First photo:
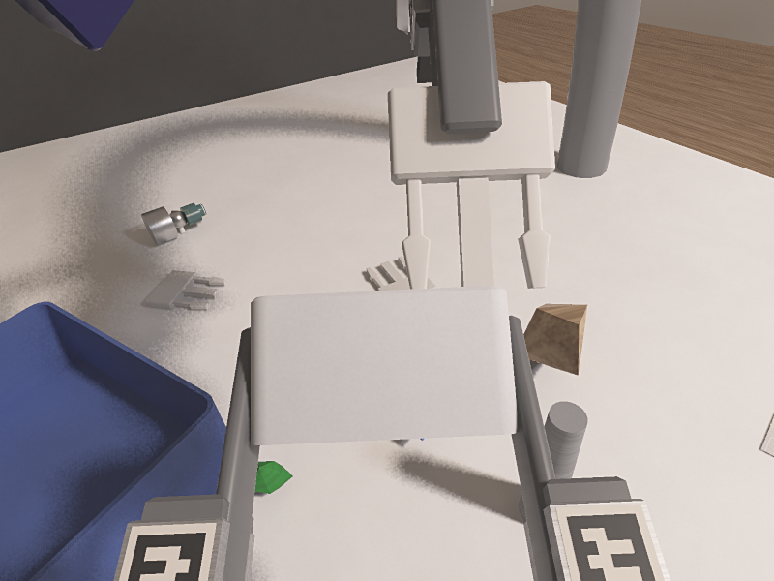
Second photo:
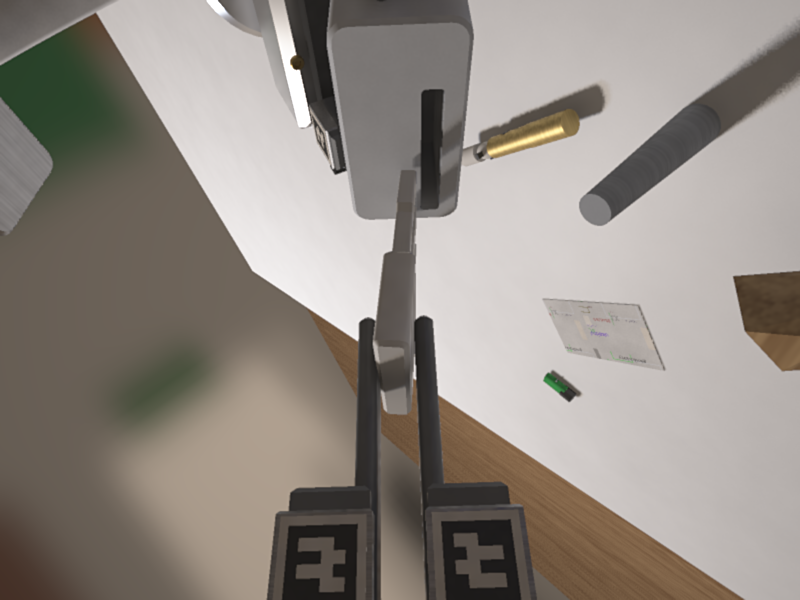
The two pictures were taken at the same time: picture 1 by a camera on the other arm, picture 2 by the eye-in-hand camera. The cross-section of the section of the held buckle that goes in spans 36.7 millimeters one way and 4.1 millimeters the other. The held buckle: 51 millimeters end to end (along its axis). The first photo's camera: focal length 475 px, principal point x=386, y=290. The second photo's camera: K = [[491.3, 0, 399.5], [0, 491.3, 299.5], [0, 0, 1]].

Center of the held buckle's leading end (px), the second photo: x=409, y=214
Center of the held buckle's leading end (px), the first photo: x=477, y=290

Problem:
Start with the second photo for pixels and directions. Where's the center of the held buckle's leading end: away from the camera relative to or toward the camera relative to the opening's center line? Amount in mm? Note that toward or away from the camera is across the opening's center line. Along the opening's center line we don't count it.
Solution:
Away, 19 mm

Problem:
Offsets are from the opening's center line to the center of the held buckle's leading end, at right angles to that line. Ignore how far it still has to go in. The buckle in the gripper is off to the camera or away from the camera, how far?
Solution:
Away from the camera, 19 mm.

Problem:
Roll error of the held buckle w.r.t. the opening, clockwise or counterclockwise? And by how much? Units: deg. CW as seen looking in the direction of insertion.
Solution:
0.0 degrees

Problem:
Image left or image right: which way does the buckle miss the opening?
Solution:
Image left

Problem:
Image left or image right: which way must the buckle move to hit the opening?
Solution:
Image right
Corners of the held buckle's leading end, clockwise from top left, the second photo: x=400, y=169, x=416, y=170, x=416, y=250, x=403, y=250
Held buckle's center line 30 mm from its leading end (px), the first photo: x=471, y=171
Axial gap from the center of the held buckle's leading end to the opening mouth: 1 mm
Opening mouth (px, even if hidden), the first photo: x=401, y=302

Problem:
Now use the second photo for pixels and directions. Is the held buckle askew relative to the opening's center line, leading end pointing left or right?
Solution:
Right
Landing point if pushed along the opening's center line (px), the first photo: x=478, y=295
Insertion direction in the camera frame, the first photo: [0.05, 0.99, -0.16]
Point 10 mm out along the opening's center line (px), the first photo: x=399, y=264
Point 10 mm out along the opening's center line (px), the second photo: x=433, y=186
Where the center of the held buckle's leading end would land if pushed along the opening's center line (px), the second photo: x=409, y=210
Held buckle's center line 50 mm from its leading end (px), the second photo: x=394, y=380
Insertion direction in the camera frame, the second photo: [-0.02, -0.84, 0.54]
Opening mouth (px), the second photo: x=431, y=157

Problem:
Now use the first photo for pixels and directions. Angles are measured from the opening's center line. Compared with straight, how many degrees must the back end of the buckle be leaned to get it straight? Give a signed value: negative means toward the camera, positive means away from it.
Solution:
+5.6°

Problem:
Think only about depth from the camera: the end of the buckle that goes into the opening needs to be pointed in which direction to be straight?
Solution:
Toward the camera

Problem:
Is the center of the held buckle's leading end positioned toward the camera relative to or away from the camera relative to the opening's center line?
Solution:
Toward

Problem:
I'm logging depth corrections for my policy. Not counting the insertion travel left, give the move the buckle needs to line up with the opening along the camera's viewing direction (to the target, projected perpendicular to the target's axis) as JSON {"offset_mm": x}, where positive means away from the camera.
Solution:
{"offset_mm": 4}
